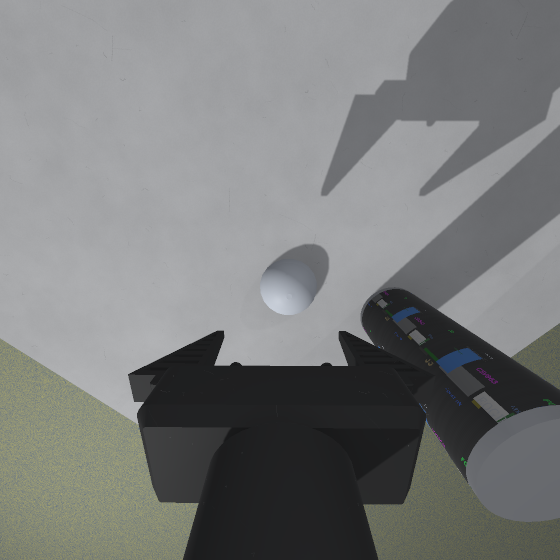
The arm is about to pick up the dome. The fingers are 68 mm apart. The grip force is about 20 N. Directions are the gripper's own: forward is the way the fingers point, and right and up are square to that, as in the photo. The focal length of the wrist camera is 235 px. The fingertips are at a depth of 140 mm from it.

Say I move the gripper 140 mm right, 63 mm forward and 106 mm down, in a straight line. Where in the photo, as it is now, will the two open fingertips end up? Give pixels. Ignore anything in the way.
[388, 397] and [458, 398]

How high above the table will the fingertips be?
8 mm

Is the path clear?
No.

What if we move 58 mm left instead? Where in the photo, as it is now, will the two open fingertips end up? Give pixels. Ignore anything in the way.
[127, 333] and [241, 334]

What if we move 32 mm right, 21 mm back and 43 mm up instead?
[277, 274] and [426, 275]

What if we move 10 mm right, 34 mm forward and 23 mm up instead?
[246, 279] and [343, 280]

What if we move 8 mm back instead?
[221, 340] and [341, 341]
